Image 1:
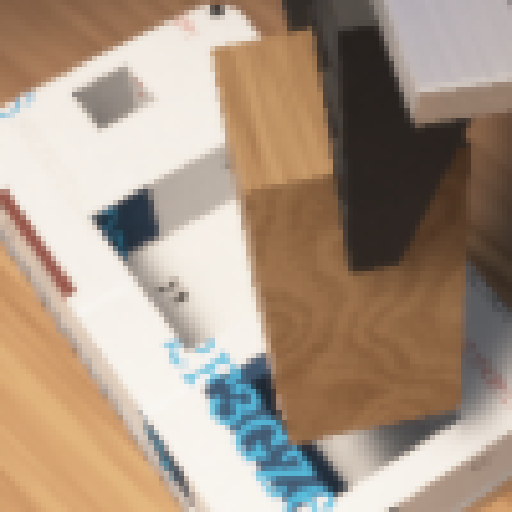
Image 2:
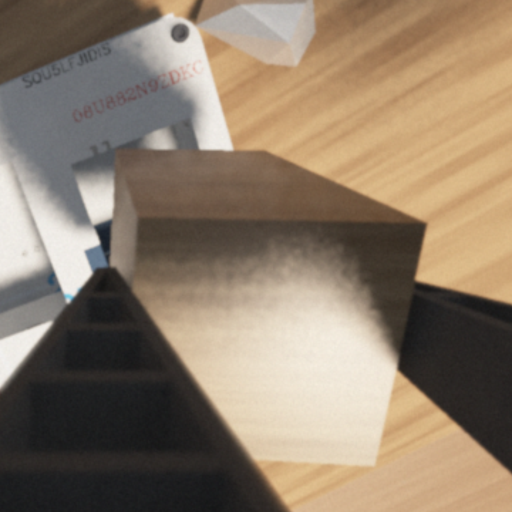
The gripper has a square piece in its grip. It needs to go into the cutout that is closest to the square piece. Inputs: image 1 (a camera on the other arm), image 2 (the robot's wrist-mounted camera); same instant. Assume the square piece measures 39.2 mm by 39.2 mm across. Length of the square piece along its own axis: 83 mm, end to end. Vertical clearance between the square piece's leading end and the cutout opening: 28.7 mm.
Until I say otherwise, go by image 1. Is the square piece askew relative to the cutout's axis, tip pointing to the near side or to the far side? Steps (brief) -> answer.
If it were straight, the square piece would be seen about 30° from end-on
It's seen about 35° from end-on
Its tail end leans 35 - 30 = 5° to the far side, so its tip points to the near side
Final answer: near side
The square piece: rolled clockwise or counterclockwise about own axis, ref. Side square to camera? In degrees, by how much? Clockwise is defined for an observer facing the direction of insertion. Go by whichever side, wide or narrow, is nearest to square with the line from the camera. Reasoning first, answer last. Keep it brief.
Across its tip, its midline runs from (272, 376) to (436, 340)
Square to the camera, that would run from (270, 365) to (439, 351)
So it's rolled about 9° counterclockwise
Final answer: 9 deg counterclockwise
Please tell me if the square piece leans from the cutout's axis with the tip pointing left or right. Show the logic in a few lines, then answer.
Tip at (355, 358)
30 mm back along its center line: (348, 277)
If it were straight, that would be at (355, 287)
The difference has a component of 7.3 px left
At about 4.74 px/mm, that's 7.3 / 4.74 = 1.5 mm
Its tail end leans asin(1.5 / 30) = 3° that way, so its tip points right
Final answer: right
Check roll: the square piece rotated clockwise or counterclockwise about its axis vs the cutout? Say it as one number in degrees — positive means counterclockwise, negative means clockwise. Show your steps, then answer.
Across its tip, its midline runs from (272, 376) to (436, 340)
Matched to the cutout, that would run from (284, 400) to (423, 318)
So it's rolled about 21° clockwise
Final answer: -21
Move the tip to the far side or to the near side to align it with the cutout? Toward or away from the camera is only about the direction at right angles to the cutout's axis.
far side
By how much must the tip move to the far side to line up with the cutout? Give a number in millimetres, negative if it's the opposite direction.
4.2
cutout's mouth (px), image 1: (355, 400)
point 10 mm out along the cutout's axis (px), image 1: (355, 381)
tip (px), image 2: (183, 221)
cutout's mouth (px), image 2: (149, 199)
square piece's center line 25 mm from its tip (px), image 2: (198, 245)
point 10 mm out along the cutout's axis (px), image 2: (155, 205)
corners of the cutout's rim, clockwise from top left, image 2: (70, 164), (190, 117), (225, 233), (111, 275)
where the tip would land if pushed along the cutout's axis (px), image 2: (161, 203)
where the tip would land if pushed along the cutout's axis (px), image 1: (354, 415)
